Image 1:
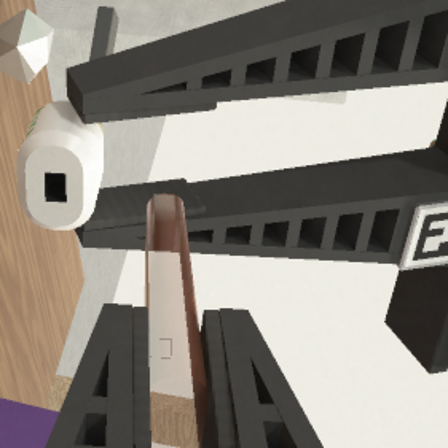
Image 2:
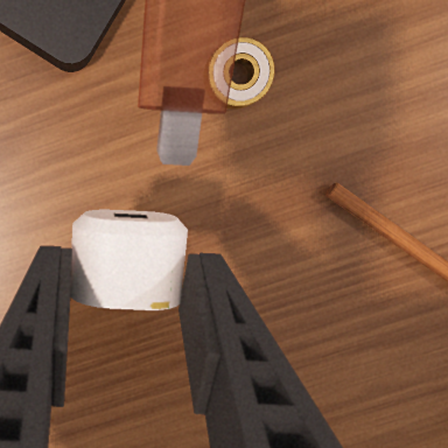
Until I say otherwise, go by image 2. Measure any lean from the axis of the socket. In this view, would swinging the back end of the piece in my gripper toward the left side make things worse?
No
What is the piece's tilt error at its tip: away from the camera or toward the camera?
The tip is off by 4.8° away from the camera.
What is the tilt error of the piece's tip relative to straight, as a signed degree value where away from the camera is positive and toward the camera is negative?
+4.8°
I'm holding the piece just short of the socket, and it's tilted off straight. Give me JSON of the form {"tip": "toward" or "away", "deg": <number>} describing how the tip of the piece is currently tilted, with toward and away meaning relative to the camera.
{"tip": "away", "deg": 4.8}
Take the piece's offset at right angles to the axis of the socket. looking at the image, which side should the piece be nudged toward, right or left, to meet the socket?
left
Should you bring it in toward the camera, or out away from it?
Out away from it
